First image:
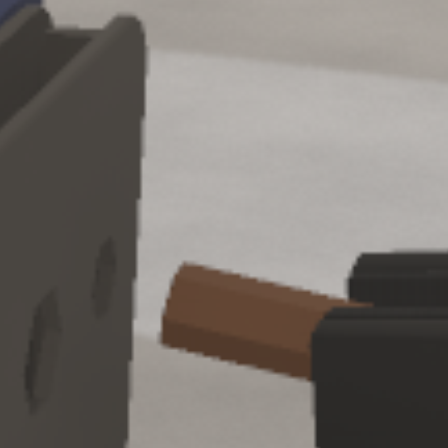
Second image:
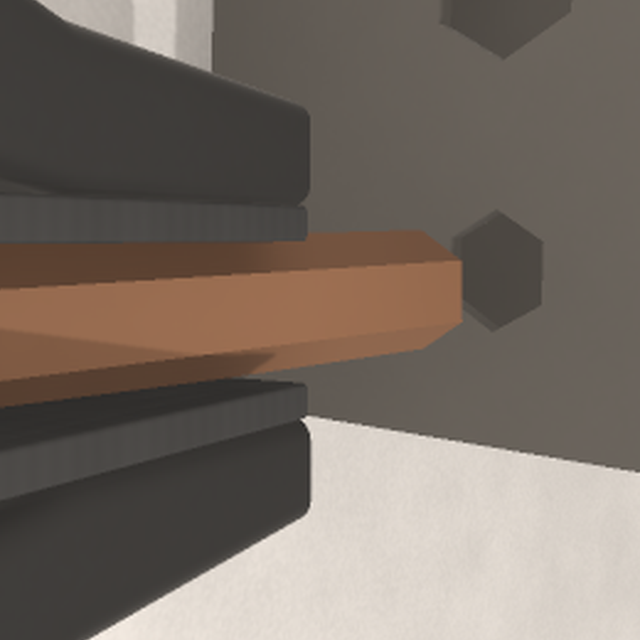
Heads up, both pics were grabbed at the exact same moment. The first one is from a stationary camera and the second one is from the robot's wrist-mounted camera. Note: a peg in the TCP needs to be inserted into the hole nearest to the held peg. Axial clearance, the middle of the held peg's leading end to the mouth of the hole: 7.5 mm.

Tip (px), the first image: (171, 303)
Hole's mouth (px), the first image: (104, 280)
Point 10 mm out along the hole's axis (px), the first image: (191, 289)
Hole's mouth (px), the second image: (494, 270)
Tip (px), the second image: (423, 289)
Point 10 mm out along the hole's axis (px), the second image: (431, 274)
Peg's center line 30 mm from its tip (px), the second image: (104, 317)
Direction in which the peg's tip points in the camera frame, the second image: [0.69, -0.03, 0.73]
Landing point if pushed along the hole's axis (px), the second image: (470, 285)
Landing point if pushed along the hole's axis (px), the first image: (106, 296)

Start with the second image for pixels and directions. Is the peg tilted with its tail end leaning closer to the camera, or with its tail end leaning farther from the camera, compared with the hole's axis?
Farther

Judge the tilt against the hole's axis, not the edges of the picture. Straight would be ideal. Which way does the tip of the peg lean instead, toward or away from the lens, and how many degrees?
Toward the lens, 8°

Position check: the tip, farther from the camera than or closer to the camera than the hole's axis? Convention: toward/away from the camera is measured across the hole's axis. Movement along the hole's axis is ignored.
Farther

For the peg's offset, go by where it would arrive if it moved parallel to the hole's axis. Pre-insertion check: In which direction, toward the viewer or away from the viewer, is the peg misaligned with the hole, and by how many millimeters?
Away from the viewer, 3 mm

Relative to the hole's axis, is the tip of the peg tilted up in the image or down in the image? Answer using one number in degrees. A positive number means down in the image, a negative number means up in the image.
-1

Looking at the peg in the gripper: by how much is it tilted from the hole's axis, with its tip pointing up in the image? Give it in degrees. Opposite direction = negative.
1

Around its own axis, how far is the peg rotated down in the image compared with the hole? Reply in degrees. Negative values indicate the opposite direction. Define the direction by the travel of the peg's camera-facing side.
-2
